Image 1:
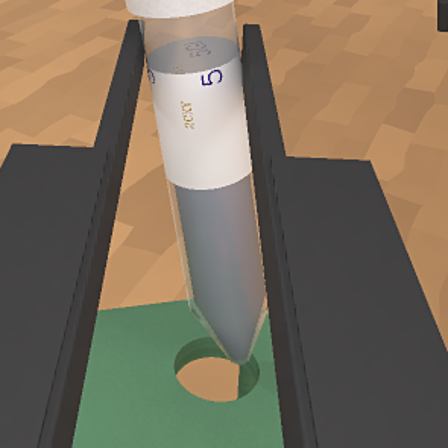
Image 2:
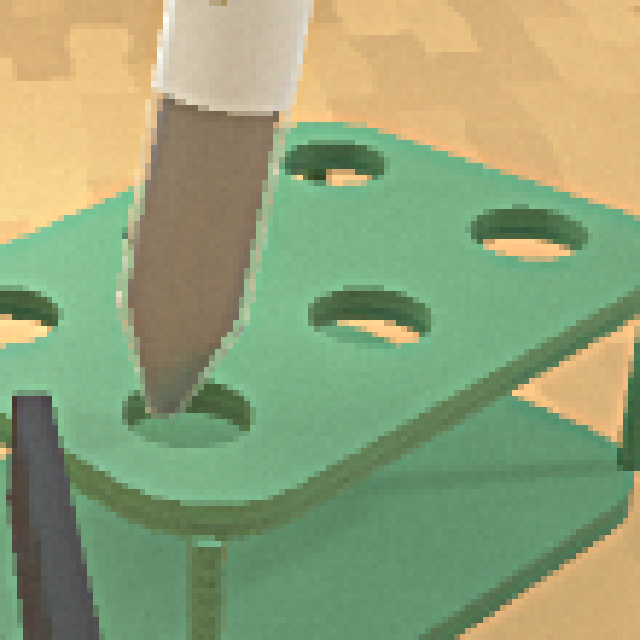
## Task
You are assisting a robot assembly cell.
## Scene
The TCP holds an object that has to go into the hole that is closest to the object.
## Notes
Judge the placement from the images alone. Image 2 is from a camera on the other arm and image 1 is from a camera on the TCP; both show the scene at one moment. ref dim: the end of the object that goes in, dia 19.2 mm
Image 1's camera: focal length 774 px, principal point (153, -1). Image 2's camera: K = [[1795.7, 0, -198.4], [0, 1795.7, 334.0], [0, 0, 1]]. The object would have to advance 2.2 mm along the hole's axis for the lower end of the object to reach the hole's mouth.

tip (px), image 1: (239, 357)
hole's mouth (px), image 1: (216, 367)
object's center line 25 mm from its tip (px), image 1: (225, 267)
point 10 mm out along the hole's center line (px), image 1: (218, 332)
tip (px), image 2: (162, 413)
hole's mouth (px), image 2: (187, 412)
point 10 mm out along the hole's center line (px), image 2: (189, 356)
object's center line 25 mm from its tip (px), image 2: (190, 262)
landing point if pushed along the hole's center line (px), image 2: (162, 425)
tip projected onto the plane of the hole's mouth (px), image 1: (239, 364)
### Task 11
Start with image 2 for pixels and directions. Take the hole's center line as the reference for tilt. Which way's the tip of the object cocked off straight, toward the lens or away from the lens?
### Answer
Toward
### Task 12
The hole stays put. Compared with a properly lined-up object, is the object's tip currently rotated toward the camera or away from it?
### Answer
The tip is rotated 6° toward the camera.
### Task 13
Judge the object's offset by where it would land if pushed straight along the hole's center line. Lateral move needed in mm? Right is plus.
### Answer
4 mm
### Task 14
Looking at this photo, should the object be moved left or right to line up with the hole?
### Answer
It should be moved right.
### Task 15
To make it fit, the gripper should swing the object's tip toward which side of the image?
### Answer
Right
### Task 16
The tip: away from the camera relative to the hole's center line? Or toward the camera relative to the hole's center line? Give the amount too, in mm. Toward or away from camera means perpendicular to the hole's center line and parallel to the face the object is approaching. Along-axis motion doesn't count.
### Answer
4 mm toward
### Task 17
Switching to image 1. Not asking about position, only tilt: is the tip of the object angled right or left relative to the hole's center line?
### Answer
right
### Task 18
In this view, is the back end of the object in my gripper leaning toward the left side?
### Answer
Yes
